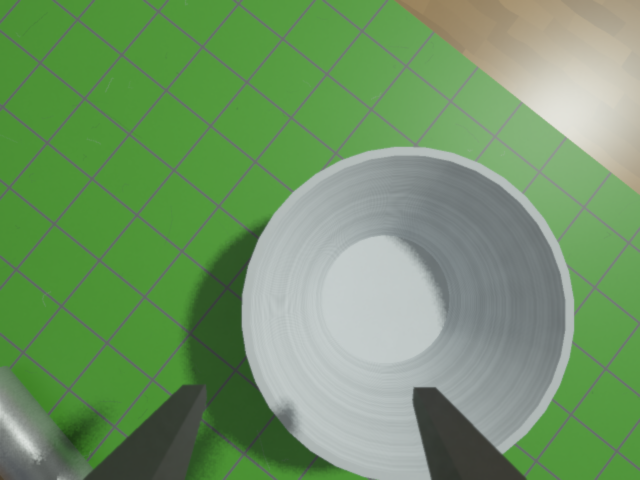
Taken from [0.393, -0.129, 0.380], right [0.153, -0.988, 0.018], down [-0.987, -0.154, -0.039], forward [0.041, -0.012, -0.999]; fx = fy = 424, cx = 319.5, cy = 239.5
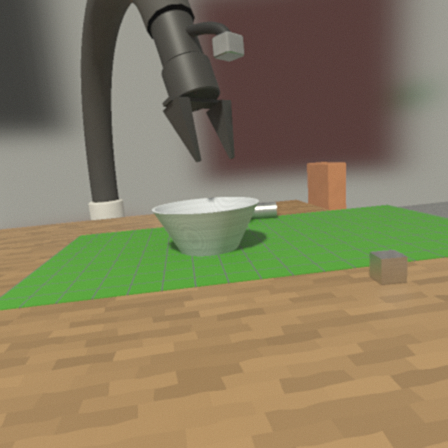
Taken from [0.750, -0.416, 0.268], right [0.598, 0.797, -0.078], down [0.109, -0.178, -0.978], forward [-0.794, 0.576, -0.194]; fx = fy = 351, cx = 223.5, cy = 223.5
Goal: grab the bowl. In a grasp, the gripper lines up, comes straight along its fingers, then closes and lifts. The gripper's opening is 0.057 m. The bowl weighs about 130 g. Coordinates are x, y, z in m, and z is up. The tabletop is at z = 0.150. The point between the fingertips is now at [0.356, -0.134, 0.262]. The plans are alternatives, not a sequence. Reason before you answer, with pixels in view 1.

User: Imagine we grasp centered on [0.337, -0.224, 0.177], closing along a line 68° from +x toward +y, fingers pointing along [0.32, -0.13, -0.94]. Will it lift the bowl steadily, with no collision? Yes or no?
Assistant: Open fingertips: [438, 371] and [542, 432]
Their height above the table: 0.027 m
Way in: clear.
The fingers overlap it by 0.034 m from their tips.
Width at the pads: 0.022 m
Once gripped, the pads press on it about 20° from head-on.
Weight: about 130 g
Center of mass: [394, 303]
That's more twist than the pads can resist.
Answer: No

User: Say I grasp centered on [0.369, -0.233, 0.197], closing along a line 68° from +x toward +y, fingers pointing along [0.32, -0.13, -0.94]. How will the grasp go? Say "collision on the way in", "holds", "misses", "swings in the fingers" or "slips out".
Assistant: Open fingertips: [482, 313] and [595, 380]
Their height above the table: 0.047 m
Way in: clear.
The fingers overlap it by 0.013 m from their tips.
Width at the pads: 0.011 m
Once gripped, the pads press on it about 15° from head-on.
Weight: about 130 g
Center of mass: [394, 303]
That's more twist than the pads can resist.
Answer: swings in the fingers
